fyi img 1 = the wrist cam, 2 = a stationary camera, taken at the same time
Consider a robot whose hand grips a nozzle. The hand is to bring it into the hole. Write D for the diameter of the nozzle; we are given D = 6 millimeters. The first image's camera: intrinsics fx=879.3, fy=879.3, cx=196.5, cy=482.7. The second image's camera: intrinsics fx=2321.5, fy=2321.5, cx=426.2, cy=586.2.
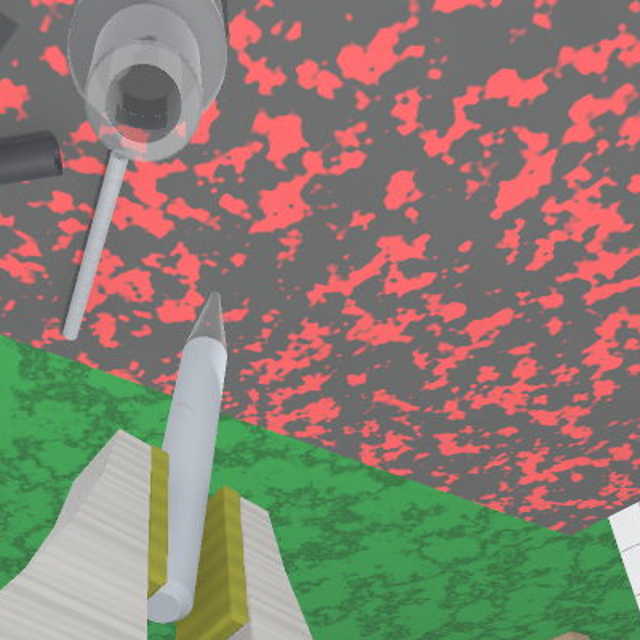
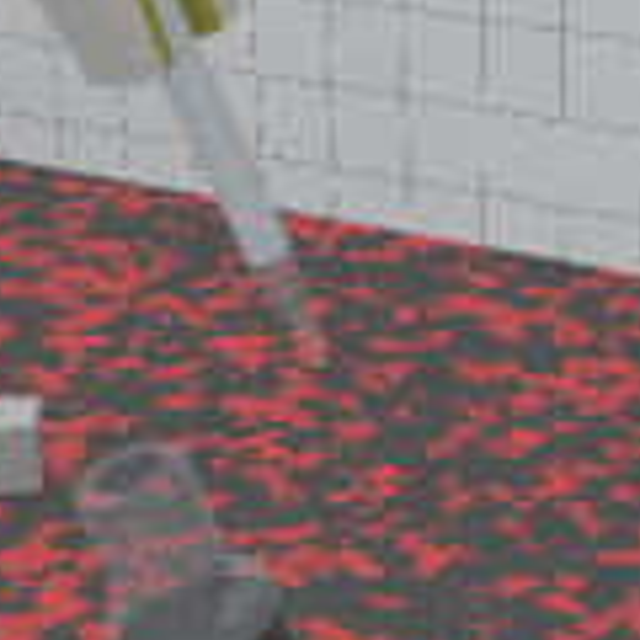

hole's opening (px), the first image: [143, 104]
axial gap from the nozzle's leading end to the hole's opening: 1.6 mm
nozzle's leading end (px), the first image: [215, 294]
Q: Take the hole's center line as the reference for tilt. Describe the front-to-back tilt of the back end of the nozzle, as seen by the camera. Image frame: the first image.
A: Leaning toward the camera
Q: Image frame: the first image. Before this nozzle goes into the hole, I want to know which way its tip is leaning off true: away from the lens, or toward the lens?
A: Away from the lens
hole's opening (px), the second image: [127, 472]
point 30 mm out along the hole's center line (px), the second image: [38, 270]
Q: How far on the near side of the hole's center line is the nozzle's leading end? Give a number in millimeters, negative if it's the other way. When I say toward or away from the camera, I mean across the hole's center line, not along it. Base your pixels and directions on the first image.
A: -27.6
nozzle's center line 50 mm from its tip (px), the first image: [178, 503]
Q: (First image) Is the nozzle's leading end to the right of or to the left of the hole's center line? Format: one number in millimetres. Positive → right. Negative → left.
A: 9.9
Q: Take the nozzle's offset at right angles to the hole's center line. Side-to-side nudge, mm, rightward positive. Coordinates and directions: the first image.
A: -9.9 mm
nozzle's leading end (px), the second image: [322, 366]
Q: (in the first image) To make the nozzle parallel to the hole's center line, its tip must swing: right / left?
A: left
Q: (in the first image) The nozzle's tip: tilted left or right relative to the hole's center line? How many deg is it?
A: right, 7 degrees
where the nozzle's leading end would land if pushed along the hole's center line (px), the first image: [215, 289]
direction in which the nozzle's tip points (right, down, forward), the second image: [0.34, 0.73, 0.59]
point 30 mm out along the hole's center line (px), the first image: [135, 198]
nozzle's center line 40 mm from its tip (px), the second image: [201, 109]
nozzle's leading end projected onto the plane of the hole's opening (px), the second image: [326, 376]
